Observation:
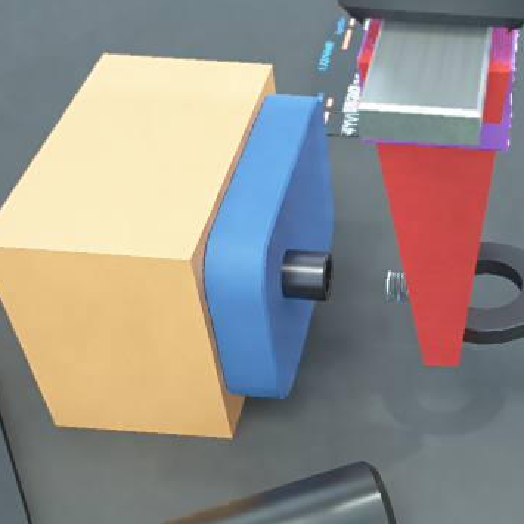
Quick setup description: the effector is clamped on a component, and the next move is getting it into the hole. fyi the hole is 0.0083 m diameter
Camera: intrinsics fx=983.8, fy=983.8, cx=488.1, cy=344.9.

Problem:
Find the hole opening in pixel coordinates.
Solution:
(328, 276)
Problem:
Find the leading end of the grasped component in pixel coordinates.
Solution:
(388, 285)
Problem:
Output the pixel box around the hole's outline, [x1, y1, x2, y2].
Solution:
[325, 260, 331, 293]
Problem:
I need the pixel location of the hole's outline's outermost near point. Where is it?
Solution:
(325, 276)
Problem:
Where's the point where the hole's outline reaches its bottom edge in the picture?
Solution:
(327, 293)
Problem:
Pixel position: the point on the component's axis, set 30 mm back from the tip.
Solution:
(508, 292)
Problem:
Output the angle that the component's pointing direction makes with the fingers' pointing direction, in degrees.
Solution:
88°
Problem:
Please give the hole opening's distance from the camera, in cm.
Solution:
24.9 cm
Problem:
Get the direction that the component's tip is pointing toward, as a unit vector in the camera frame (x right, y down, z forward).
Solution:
[-1.00, -0.05, 0.05]
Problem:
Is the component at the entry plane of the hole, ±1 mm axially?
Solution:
no
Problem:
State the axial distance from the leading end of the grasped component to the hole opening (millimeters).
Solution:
15.0 mm
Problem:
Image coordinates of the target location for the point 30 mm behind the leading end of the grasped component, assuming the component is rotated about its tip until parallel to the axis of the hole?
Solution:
(508, 294)
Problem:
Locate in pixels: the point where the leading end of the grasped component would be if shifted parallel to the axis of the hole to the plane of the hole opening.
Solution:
(329, 281)
